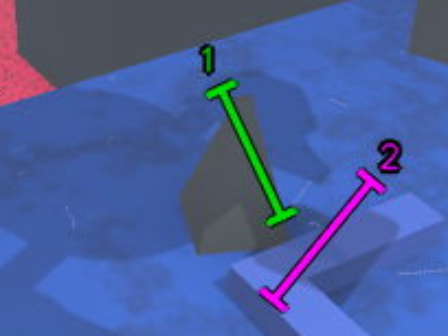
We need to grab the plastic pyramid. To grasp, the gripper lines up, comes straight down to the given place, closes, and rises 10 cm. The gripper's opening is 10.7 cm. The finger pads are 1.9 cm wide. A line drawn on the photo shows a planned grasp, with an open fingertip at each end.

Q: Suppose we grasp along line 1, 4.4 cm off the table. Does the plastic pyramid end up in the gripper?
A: Yes.
